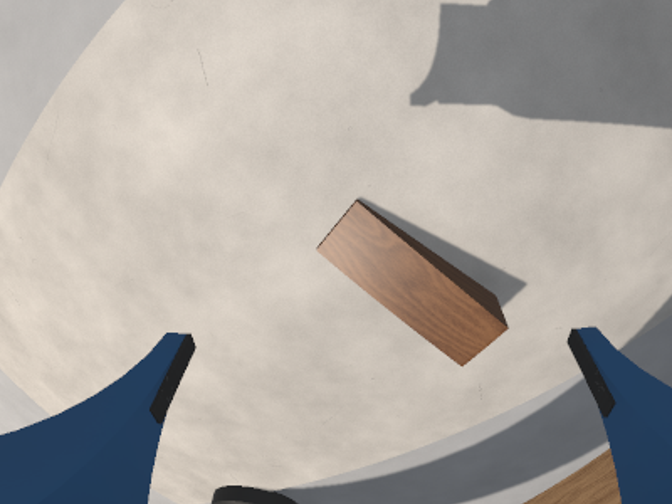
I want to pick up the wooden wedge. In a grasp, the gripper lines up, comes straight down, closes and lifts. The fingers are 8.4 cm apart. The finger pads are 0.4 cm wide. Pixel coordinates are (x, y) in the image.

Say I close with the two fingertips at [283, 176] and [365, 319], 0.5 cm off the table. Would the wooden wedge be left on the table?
Yes
